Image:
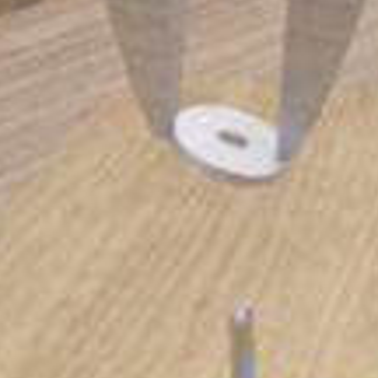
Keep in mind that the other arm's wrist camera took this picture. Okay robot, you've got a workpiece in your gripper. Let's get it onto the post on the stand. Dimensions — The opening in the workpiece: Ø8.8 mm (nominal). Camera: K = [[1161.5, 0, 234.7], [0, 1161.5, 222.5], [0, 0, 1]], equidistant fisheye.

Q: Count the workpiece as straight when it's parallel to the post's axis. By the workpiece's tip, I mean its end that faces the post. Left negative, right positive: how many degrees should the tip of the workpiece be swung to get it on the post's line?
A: 19°
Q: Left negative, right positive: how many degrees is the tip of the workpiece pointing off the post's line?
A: -19°
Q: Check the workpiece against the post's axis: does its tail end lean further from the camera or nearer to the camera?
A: nearer
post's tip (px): [240, 308]
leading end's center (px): [228, 152]
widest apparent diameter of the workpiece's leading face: 120 px
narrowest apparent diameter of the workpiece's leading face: 59 px
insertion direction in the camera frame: [0.04, 0.86, 0.50]
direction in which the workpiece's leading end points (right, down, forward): [-0.29, 0.79, 0.54]
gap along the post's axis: 50.0 mm
